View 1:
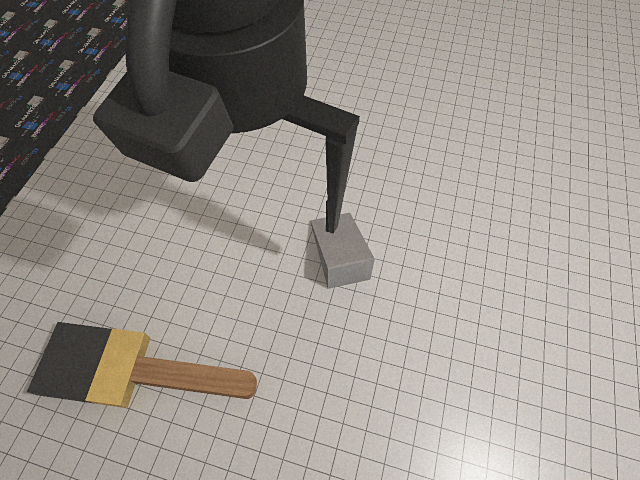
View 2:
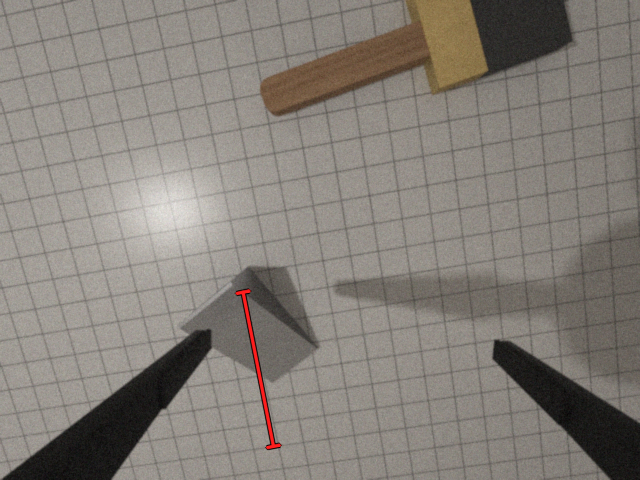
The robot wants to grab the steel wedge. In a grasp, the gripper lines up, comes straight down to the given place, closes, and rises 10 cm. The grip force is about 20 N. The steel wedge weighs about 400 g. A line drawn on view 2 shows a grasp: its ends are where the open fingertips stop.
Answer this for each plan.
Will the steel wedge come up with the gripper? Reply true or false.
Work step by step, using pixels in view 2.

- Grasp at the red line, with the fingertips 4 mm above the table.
Open fingertips: [243, 292] and [273, 446]
Way in: a finger hits the steel wedge at [220, 302].
Answer: false
